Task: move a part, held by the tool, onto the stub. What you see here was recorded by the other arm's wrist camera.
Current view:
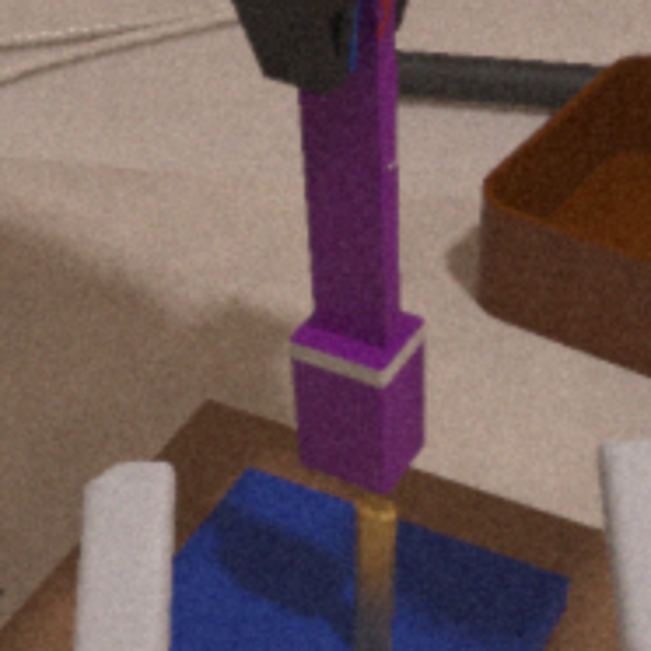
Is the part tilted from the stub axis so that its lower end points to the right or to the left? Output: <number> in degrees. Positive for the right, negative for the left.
3
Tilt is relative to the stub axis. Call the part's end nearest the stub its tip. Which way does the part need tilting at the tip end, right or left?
Left
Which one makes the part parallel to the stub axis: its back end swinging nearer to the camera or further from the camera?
Further
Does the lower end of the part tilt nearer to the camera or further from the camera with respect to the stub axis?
Further
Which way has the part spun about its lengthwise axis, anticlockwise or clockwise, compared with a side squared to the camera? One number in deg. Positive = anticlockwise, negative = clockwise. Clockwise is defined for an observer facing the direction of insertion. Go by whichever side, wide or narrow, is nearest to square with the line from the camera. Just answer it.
-31
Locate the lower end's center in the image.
(363, 454)
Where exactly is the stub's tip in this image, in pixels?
(376, 503)
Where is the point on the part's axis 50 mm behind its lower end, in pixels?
(349, 153)
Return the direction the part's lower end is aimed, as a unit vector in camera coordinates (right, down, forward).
[0.02, 0.68, 0.74]
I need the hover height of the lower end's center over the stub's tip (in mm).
10.8 mm
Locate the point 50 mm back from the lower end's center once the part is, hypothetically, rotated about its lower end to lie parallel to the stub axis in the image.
(368, 145)
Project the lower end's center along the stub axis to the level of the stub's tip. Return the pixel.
(362, 507)
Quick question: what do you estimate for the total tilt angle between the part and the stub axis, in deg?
3°
